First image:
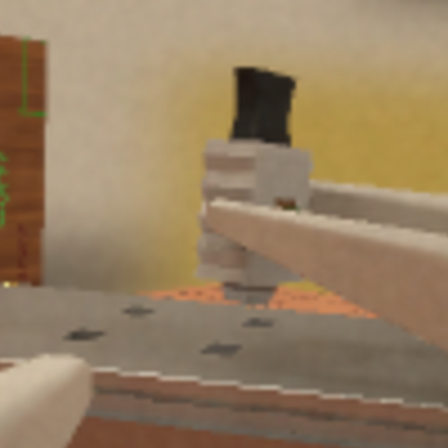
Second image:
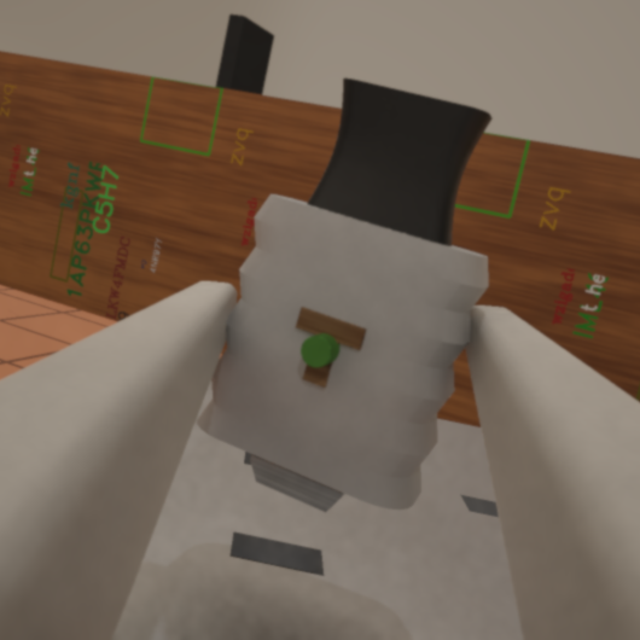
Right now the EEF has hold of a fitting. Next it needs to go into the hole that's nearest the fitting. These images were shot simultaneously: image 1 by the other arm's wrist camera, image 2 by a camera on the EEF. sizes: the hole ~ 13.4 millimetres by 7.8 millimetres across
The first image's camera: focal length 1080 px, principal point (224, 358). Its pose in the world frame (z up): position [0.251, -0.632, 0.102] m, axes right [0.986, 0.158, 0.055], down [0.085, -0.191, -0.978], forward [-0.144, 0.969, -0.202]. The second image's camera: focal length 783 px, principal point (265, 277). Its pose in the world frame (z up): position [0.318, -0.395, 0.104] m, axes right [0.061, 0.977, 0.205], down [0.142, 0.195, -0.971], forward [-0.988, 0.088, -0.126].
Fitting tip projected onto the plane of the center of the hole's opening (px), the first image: (245, 351)
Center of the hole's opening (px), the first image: (221, 349)
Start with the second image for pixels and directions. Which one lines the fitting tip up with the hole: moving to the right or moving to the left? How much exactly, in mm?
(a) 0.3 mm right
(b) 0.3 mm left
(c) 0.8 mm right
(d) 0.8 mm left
d
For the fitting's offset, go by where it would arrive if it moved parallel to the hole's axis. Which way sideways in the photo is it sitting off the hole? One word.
right
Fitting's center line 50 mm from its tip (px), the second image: (407, 129)
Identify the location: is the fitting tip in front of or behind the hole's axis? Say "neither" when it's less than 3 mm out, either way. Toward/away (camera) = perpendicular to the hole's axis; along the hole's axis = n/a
In front
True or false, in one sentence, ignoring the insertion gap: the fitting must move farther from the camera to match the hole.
True, it must move farther from the camera.
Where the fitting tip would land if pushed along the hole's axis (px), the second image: (278, 573)
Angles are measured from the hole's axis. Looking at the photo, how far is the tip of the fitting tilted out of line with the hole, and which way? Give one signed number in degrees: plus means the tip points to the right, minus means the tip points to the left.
-4°
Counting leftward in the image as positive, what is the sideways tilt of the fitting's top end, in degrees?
-4°
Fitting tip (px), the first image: (248, 302)
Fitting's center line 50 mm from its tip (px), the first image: (264, 91)
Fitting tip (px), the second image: (297, 491)
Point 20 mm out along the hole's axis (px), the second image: (306, 421)
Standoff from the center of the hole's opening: 12.1 mm
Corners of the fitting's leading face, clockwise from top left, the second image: (255, 481), (271, 471), (337, 500), (325, 512)
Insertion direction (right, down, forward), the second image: [-0.20, 0.97, 0.13]
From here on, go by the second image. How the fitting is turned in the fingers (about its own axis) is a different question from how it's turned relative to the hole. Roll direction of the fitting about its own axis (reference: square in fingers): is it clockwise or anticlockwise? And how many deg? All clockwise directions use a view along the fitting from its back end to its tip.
Clockwise, 15°
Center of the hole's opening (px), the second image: (277, 553)
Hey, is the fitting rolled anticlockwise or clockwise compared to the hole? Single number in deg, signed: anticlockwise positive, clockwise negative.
-20
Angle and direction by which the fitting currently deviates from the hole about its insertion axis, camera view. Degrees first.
20° clockwise
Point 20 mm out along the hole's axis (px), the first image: (226, 268)
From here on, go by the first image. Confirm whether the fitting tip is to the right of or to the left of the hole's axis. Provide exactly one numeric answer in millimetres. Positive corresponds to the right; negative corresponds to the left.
5.8
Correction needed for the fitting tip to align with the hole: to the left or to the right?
Left
